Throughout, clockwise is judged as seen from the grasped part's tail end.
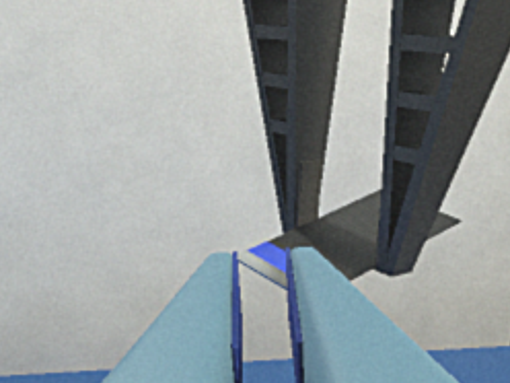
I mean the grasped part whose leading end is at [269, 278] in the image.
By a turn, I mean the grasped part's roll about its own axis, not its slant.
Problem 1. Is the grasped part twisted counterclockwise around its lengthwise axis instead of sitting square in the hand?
Yes
